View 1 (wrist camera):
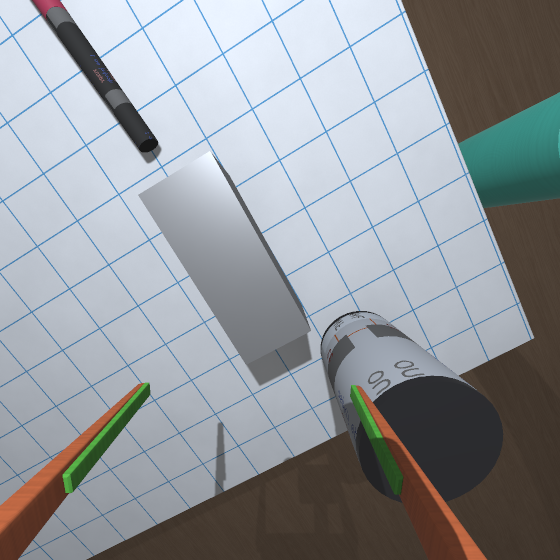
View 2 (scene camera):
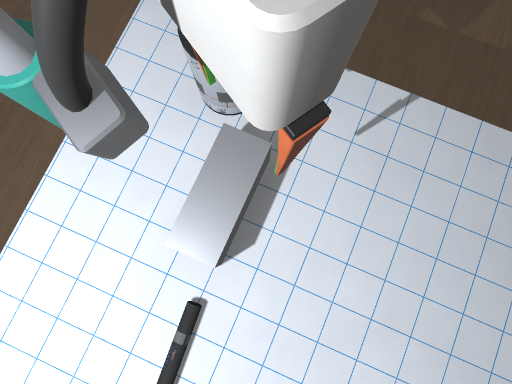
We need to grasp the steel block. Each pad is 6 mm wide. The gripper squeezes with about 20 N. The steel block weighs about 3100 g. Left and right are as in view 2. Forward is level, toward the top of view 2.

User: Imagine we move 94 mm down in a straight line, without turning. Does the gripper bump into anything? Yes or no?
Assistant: No
